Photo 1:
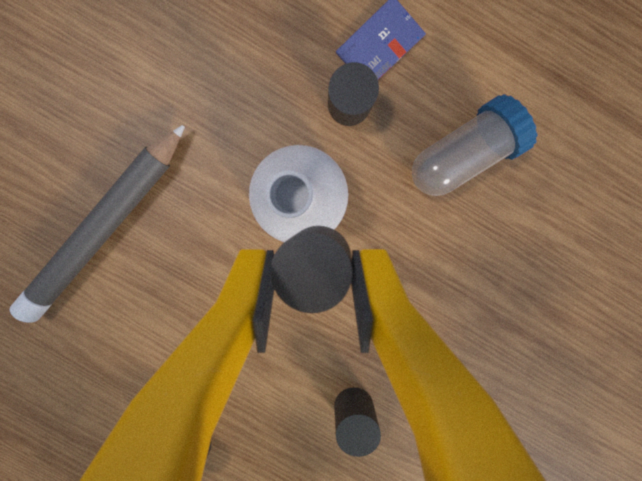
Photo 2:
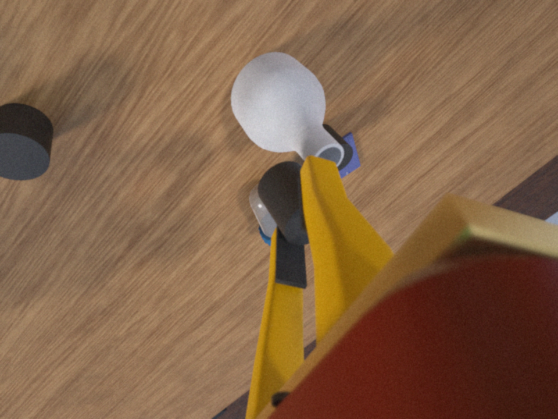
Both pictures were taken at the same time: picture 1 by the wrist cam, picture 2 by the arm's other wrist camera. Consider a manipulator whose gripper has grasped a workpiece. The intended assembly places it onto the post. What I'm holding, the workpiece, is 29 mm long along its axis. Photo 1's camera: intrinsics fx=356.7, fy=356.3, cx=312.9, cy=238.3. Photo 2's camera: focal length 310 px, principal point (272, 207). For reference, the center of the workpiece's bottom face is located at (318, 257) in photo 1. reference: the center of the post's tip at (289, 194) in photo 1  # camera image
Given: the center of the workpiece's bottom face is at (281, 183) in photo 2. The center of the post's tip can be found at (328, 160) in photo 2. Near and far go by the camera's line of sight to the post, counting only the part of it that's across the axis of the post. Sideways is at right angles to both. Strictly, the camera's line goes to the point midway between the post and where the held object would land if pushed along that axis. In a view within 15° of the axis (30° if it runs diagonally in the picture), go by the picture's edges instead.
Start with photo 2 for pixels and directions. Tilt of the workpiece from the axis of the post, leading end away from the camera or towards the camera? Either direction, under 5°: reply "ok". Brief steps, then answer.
If it were straight, the workpiece would be seen about 47° from end-on
It's seen about 44° from end-on
Its back end leans 47 - 44 = 3° towards the camera, so its leading end points away from the camera
Final answer: ok
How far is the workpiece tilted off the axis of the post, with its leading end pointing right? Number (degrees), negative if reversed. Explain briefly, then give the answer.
Leading end at (281, 183)
10 mm back along its center line: (291, 196)
If it were straight, that would be at (290, 197)
The difference has a component of 1.2 px right
At about 2.22 px/mm, that's 1.2 / 2.22 = 0.5 mm
Its back end leans asin(0.5 / 10) = 3° that way, so its leading end points left
Final answer: -3
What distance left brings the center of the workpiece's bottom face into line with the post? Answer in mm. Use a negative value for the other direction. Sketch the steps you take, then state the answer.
Leading end at (281, 183), post at (328, 160)
Gap along the axis ≈ 3.5 mm
Pushed straight on, it lands at (278, 179)
Its miss has a component of 50.5 px left
Scale that way ≈ 2.08 px/mm
Offset = 50.5 / 2.08 = 24.3 mm
Final answer: -24.3
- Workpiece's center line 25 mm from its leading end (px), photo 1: (312, 271)
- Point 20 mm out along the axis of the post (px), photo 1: (283, 193)
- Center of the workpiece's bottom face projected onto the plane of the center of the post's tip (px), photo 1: (318, 256)
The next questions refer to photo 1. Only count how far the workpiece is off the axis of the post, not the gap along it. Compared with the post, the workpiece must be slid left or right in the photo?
Left
